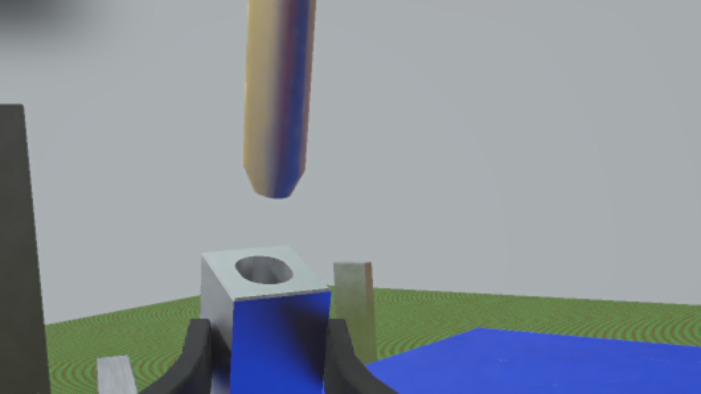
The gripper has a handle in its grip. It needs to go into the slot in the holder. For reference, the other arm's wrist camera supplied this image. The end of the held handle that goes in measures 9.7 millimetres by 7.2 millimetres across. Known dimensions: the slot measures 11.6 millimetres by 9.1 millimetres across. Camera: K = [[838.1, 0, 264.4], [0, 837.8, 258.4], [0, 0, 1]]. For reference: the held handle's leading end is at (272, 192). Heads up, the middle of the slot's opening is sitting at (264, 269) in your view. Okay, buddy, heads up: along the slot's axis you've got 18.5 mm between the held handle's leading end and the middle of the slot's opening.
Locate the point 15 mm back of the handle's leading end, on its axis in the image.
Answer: (277, 88)
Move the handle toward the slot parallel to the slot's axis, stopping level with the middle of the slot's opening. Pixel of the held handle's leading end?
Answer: (265, 306)
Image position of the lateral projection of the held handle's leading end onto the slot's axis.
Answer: (270, 163)
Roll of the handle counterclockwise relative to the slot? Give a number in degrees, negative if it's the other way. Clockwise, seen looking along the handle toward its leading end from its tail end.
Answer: +26
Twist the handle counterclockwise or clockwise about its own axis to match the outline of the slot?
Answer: Clockwise
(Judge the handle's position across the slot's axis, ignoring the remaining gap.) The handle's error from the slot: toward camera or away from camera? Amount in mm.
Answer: Toward camera, 13.8 mm.
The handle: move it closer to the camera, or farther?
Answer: Farther
